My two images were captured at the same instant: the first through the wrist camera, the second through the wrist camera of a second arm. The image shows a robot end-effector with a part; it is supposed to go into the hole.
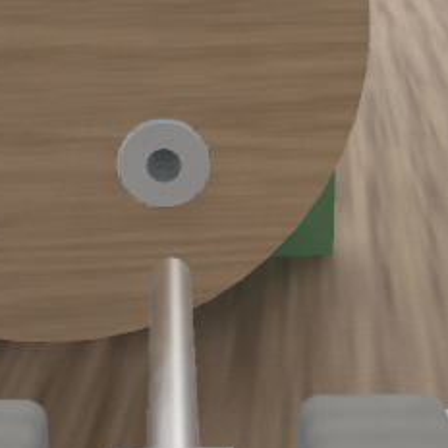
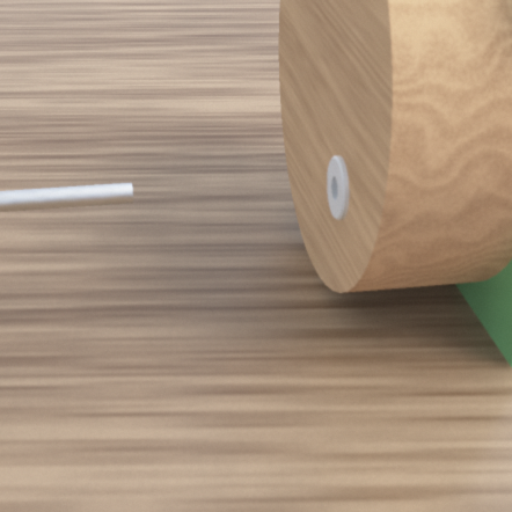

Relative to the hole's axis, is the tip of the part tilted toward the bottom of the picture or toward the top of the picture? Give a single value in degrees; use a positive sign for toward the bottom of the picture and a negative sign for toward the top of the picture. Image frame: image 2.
0

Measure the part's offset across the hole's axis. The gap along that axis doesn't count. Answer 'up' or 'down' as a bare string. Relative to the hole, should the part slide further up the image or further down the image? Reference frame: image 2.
down

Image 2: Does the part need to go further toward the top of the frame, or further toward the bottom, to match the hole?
Further toward the bottom

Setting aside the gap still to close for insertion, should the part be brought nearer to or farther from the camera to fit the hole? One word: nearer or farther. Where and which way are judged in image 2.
farther

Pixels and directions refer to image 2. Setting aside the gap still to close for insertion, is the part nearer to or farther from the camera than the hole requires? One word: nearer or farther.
nearer
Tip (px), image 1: [170, 276]
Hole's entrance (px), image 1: [163, 165]
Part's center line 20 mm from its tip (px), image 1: [172, 371]
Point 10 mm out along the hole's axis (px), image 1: [163, 190]
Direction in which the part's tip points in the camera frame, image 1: [-0.02, -0.38, 0.92]
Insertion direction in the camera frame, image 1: [-0.02, -0.38, 0.92]
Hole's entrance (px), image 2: [334, 188]
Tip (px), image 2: [132, 192]
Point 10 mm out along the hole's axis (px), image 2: [288, 191]
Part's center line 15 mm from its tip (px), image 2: [58, 197]
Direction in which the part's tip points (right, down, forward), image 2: [0.99, -0.08, 0.14]
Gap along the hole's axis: 4.3 cm
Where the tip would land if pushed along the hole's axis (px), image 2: [336, 179]
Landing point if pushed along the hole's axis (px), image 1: [169, 149]

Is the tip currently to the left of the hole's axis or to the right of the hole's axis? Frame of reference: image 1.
Right
